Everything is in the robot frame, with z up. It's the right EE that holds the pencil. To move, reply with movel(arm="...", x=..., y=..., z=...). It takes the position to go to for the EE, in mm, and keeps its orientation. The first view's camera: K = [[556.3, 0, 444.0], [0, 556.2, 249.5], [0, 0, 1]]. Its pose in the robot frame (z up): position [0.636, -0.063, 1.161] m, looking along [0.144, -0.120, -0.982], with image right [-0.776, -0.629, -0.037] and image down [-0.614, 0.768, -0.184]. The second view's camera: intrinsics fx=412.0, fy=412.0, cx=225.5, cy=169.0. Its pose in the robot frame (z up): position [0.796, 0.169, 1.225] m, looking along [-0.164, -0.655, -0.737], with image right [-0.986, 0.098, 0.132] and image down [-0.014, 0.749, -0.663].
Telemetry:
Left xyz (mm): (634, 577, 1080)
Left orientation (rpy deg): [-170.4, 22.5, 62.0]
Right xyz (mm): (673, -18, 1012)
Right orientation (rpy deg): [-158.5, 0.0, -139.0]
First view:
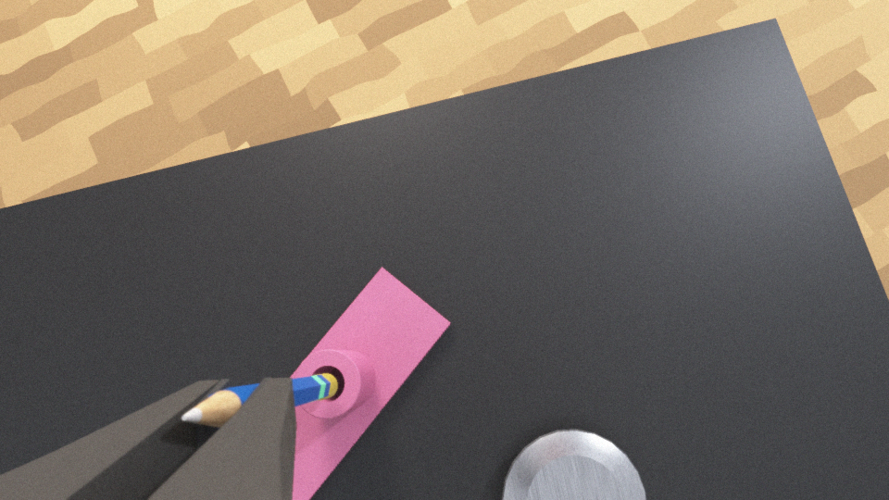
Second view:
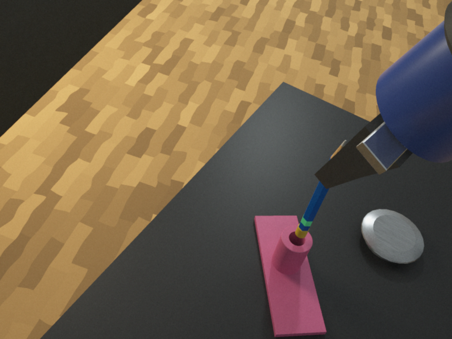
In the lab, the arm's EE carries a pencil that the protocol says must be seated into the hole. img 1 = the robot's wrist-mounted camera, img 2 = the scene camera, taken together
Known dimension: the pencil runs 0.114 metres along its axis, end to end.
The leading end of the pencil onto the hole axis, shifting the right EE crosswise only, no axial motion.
movel(arm="right", x=674, y=-18, z=1012)

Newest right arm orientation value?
[-158.5, 0.0, -139.0]

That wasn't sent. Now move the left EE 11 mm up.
movel(arm="left", x=634, y=577, z=1091)
